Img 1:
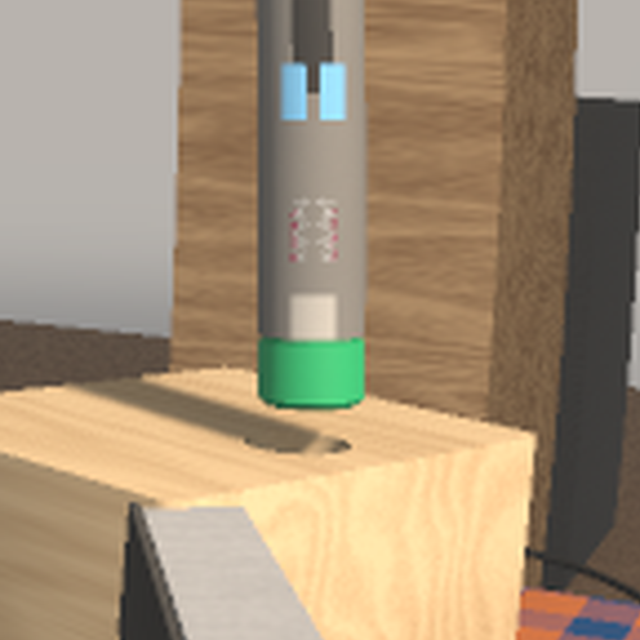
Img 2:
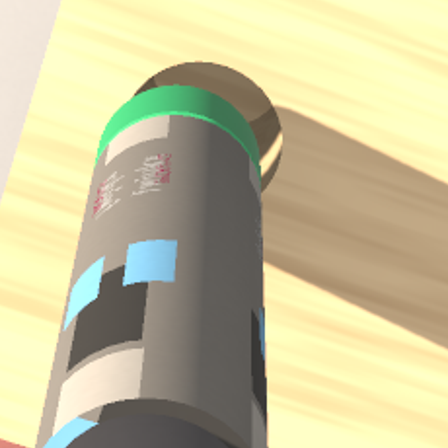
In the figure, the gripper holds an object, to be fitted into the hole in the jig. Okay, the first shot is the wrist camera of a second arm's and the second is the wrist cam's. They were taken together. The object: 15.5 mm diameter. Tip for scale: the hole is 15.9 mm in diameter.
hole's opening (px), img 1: [297, 442]
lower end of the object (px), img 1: [310, 403]
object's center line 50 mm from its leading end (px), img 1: [311, 55]
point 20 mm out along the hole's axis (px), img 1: [304, 306]
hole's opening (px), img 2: [201, 140]
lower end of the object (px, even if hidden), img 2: [179, 160]
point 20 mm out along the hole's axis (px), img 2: [185, 208]
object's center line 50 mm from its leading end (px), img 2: [158, 388]
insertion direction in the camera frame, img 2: [0.00, -0.40, 0.92]
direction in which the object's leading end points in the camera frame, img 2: [-0.05, -0.42, 0.91]
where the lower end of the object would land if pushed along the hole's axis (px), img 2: [183, 141]
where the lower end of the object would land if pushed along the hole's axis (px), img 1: [308, 444]
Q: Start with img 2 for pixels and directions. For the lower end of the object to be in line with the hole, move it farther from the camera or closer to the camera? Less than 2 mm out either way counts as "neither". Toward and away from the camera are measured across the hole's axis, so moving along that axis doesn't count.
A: neither
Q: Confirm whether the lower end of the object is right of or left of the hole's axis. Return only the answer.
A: left
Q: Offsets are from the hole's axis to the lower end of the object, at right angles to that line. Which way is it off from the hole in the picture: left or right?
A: Left
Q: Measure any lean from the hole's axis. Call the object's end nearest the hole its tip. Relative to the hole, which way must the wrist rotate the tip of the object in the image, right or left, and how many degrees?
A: Right, 3 degrees
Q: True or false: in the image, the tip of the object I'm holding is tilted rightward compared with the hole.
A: False
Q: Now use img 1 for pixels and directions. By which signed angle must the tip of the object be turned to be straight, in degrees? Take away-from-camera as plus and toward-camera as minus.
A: +2°
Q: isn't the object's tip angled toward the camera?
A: yes
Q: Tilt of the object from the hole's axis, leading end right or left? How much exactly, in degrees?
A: right, 2 degrees
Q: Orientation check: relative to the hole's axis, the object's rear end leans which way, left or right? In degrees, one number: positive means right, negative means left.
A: -2
